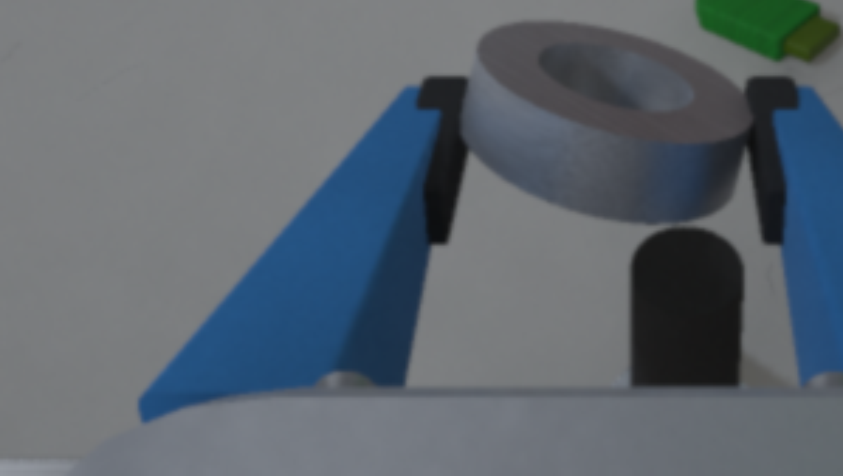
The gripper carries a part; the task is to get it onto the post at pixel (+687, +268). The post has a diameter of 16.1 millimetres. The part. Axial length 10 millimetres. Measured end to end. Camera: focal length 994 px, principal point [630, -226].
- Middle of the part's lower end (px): [597, 147]
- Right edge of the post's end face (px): [744, 269]
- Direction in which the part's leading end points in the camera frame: [-0.24, 0.97, 0.05]
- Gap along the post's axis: 27.4 mm
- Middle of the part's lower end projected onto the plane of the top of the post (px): [599, 318]
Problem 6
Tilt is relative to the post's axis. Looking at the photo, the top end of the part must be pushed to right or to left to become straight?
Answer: left
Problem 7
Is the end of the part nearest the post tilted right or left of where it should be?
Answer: left
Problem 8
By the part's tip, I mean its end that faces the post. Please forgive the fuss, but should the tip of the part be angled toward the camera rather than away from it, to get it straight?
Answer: No
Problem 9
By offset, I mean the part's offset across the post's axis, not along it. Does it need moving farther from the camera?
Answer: Yes.
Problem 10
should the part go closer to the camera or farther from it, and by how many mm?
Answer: farther from the camera, 8.6 mm
